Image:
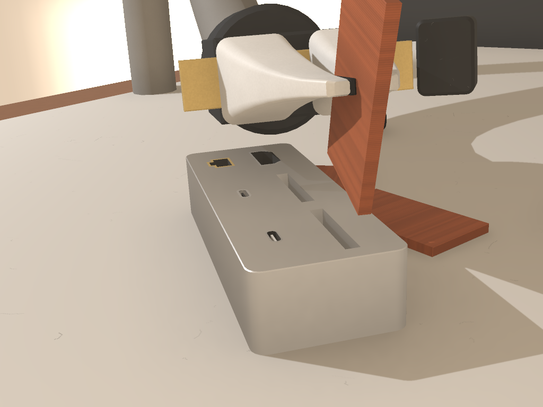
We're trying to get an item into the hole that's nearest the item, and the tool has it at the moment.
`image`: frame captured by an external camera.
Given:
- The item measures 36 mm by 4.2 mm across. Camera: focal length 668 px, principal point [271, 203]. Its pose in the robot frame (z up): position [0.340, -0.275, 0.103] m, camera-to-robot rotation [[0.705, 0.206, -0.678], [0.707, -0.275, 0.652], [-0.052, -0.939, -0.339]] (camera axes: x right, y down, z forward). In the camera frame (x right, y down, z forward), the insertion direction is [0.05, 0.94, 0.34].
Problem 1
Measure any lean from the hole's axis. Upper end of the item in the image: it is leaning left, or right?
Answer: right
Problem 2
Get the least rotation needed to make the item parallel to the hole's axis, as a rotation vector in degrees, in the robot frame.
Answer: [-8, -15, 0]
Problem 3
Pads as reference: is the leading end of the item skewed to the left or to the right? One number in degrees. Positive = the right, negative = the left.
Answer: -1.8
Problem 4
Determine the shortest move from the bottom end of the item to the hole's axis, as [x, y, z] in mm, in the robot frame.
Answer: [-3.5, -3.7, 0.0]
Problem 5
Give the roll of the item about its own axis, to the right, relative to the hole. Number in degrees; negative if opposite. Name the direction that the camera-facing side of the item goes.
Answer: -3.5
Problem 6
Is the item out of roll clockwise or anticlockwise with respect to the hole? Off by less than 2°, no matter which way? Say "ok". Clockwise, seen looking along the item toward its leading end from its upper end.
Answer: clockwise
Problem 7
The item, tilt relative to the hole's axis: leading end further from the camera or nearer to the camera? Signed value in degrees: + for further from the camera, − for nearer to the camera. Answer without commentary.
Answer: 16.1
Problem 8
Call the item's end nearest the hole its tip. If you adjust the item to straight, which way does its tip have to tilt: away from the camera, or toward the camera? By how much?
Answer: Toward the camera, 16.1 degrees
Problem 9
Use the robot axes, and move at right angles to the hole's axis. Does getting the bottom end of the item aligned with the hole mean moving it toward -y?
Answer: yes
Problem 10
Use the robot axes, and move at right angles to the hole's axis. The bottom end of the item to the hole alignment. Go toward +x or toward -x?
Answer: -x
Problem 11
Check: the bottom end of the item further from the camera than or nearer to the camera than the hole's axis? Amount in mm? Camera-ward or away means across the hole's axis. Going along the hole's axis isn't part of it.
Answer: 0.6 mm further
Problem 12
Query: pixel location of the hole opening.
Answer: [333, 227]
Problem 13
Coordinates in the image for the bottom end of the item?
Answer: [347, 182]
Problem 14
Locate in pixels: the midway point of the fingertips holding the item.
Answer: [363, 85]
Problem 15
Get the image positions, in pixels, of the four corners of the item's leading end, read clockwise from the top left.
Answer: [327, 153], [338, 152], [371, 214], [357, 215]
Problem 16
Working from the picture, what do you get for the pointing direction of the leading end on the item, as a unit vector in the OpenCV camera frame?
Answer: [-0.03, 0.80, 0.59]
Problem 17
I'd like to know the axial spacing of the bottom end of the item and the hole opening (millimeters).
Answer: 15.6
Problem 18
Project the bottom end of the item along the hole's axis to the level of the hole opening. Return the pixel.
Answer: [348, 226]
